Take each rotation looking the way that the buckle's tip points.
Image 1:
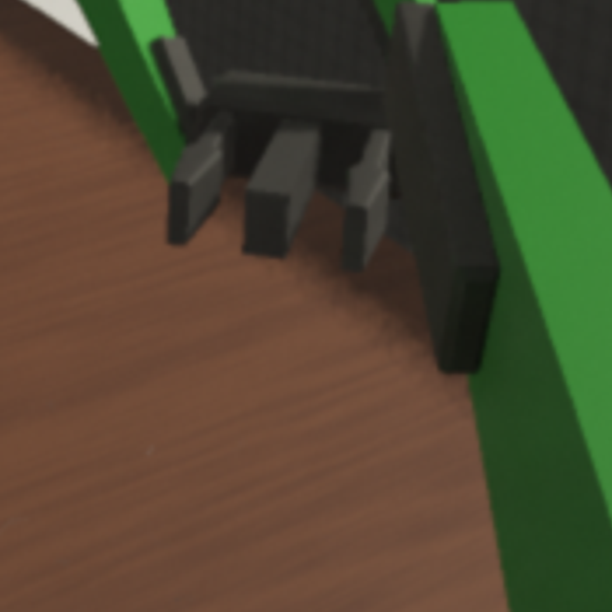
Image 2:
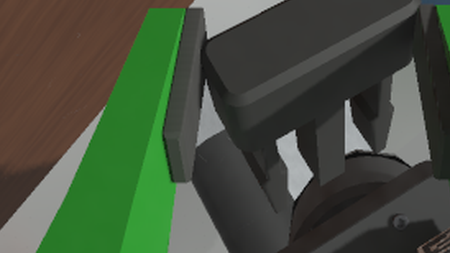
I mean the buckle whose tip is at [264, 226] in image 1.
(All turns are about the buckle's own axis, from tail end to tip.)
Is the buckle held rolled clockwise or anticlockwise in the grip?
Anticlockwise
